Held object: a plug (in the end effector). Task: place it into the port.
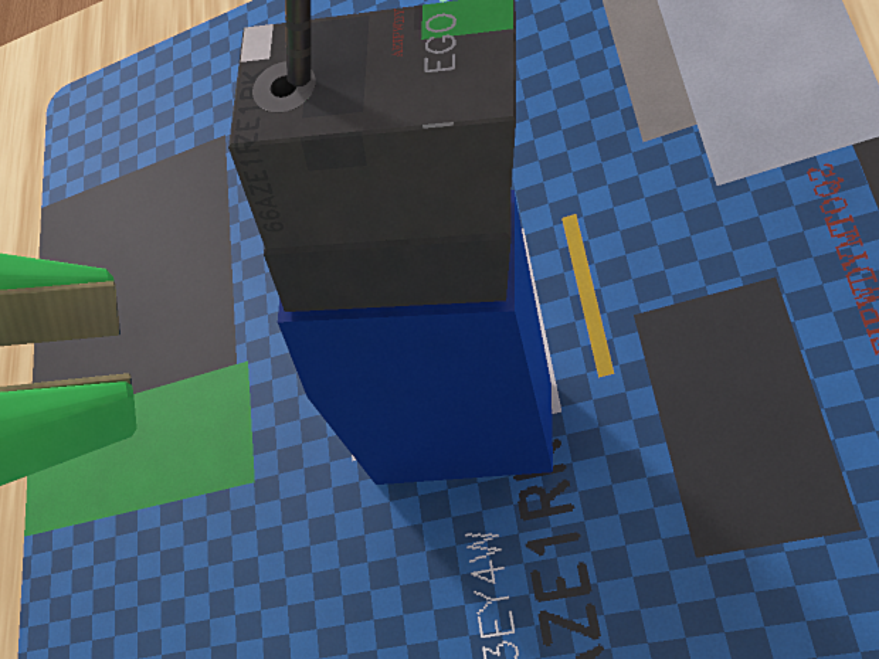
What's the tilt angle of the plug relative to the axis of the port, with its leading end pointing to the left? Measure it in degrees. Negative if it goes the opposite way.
13

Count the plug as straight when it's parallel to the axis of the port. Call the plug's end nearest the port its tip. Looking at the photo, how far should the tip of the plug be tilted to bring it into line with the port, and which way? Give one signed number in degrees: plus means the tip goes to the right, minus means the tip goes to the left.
13°

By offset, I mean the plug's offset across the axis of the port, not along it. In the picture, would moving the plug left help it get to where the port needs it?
Yes

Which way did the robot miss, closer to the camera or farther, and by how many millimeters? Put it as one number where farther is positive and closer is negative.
-0.6 mm

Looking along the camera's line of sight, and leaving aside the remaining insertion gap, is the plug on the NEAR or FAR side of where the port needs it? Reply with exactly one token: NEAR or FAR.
NEAR

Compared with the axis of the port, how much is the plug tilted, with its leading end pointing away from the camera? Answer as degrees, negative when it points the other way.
-12

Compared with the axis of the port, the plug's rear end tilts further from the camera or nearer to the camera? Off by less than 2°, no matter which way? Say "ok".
further

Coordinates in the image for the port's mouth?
(283, 86)

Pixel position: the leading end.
(299, 81)

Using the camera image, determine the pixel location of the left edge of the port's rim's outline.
(270, 91)

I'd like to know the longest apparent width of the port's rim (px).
28 px

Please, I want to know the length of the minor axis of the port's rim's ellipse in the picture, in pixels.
21 px

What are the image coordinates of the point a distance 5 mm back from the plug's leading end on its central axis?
(298, 45)

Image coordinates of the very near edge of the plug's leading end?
(300, 86)

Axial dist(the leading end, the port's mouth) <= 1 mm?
yes

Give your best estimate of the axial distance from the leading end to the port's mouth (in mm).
0.5 mm

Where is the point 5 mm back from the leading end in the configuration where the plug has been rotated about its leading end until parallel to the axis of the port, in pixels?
(292, 51)

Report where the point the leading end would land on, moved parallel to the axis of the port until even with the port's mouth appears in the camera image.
(299, 84)

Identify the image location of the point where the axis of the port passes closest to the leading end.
(283, 83)

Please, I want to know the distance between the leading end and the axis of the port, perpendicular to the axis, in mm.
2.4 mm
